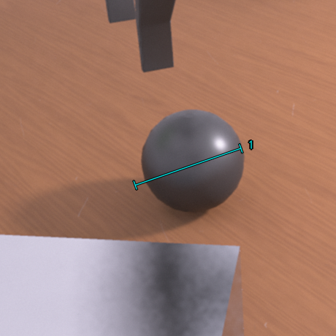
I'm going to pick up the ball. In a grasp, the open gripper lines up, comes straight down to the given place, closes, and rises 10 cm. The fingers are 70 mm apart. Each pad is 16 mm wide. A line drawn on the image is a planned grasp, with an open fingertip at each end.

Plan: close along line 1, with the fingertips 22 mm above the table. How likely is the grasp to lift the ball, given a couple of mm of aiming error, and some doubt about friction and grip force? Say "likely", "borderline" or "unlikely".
likely
